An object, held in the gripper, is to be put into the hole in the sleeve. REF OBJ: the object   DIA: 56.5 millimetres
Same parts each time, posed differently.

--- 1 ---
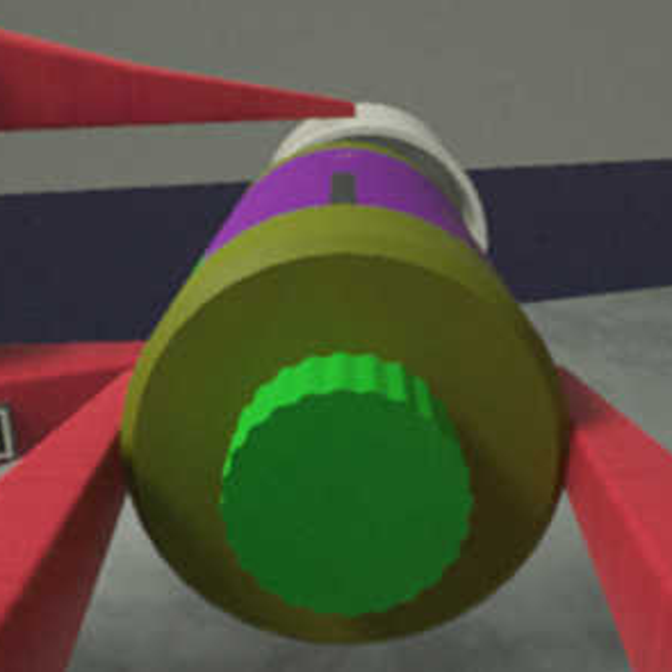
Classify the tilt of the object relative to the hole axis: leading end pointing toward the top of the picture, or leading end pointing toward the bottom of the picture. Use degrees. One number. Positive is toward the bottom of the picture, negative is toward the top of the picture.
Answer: +2
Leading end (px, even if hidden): (345, 261)
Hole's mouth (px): (367, 246)

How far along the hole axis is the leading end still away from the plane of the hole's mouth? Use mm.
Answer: Hard to tell when looking along the axis: probably 23 to 50 mm. A side view would settle it.

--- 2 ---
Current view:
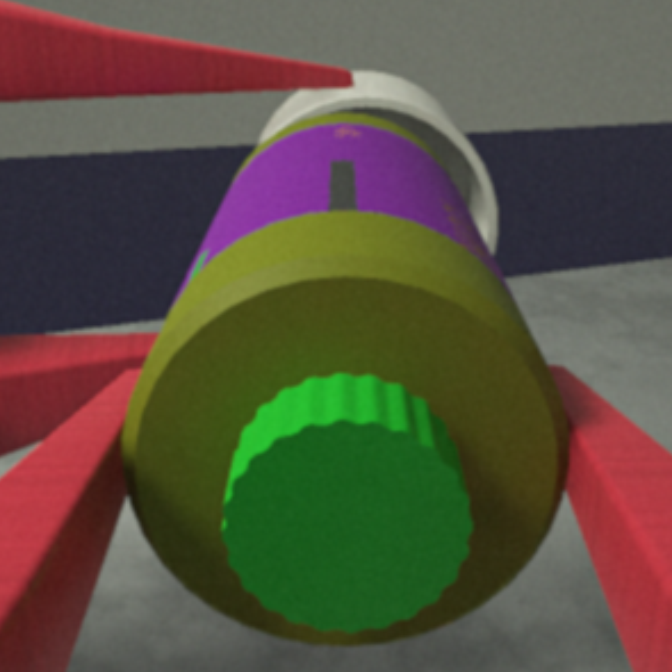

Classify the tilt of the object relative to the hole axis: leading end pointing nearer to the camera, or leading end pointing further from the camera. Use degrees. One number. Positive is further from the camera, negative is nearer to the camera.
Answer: 0
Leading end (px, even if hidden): (343, 233)
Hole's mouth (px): (365, 231)
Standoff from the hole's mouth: 16 mm

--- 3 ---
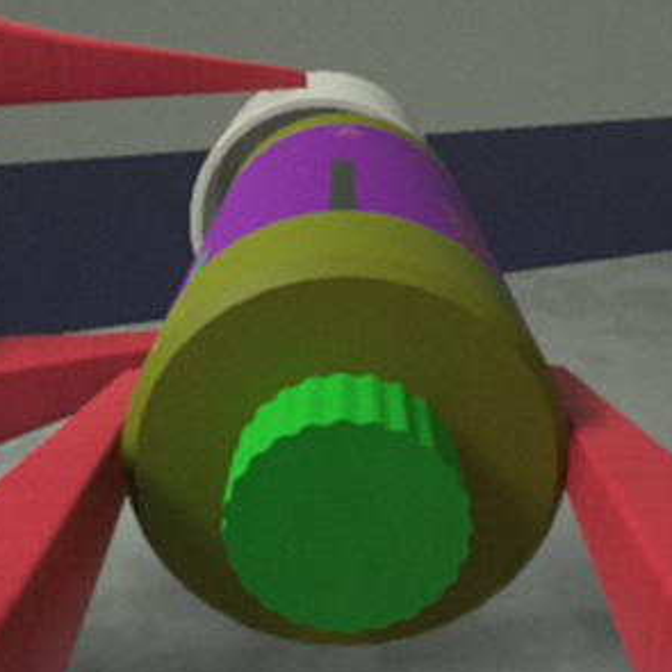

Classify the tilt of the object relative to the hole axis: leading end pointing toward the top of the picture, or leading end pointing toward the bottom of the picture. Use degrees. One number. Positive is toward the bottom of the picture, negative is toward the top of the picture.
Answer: 0
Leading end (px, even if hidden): (343, 233)
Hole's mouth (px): (321, 229)
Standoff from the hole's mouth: 20 mm

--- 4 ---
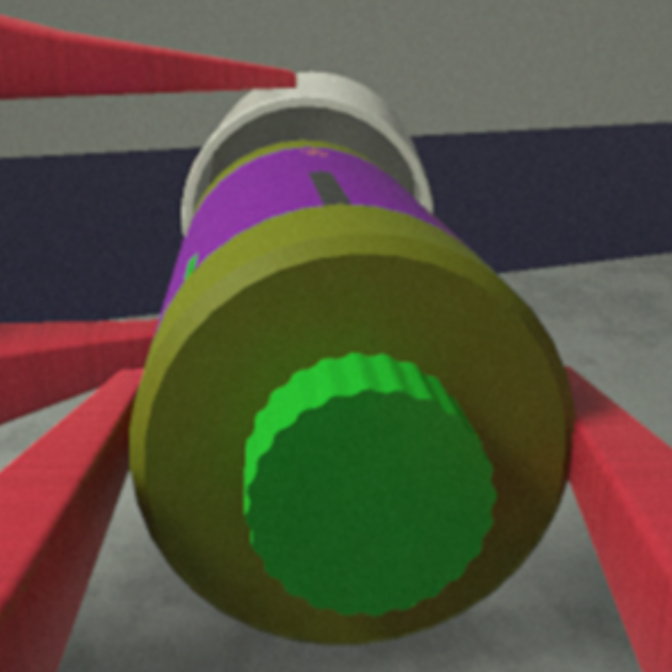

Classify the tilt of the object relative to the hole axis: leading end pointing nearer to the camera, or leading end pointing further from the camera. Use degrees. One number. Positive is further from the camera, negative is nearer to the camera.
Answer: +5
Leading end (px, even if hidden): (304, 260)
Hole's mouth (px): (308, 224)
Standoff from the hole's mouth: 30 mm

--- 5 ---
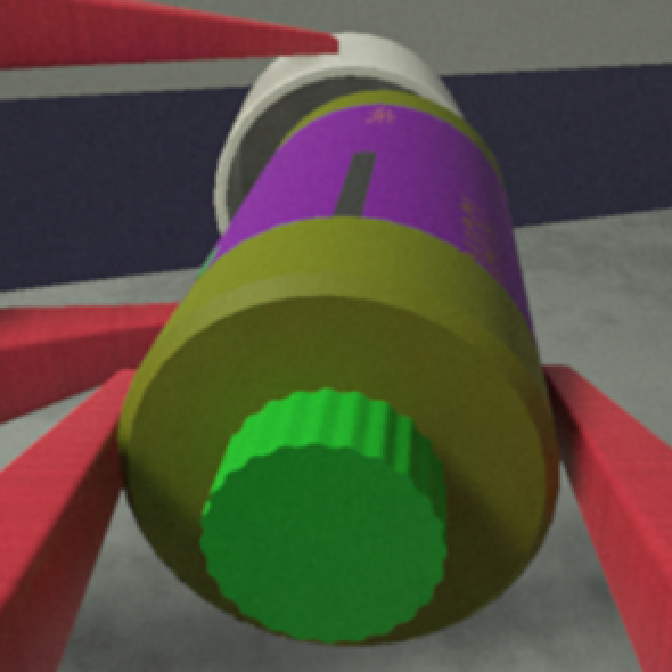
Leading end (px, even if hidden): (383, 211)
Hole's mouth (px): (351, 203)
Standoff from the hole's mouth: 13 mm

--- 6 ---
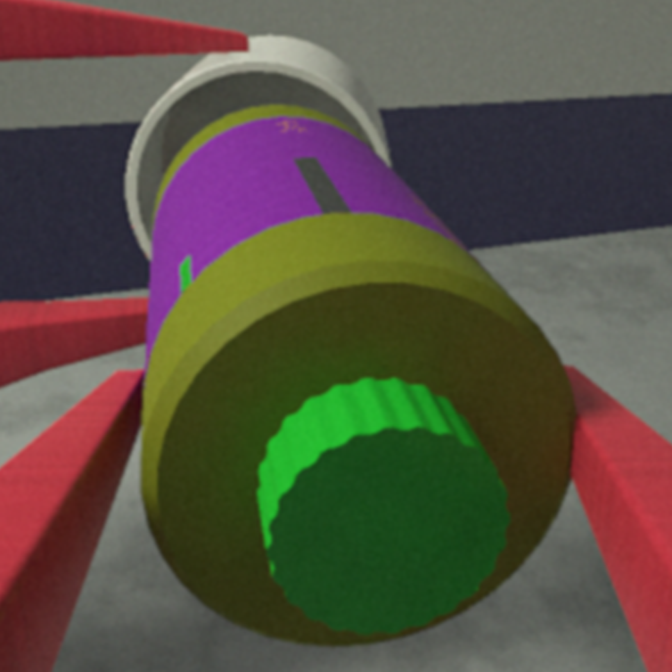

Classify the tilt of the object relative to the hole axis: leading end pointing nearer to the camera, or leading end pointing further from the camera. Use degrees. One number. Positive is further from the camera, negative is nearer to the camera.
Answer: +3
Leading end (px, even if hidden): (277, 226)
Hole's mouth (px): (261, 198)
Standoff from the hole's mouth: 18 mm

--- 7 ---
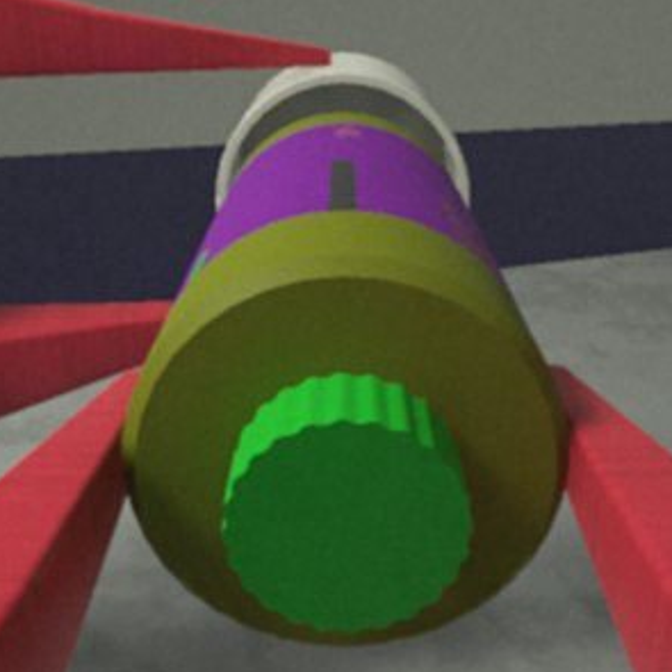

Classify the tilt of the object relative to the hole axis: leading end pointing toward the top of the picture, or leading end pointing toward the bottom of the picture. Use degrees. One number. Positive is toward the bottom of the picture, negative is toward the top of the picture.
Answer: 0
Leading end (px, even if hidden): (343, 233)
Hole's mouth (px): (343, 202)

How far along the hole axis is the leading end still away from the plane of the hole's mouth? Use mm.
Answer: Hard to tell when looking along the axis: probably 16 to 42 mm. A side view would settle it.
